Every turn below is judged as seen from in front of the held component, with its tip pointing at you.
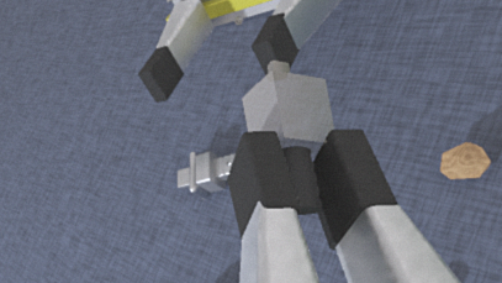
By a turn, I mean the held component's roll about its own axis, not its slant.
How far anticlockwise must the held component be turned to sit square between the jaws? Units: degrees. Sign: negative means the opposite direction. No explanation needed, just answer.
-16
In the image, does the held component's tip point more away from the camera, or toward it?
away
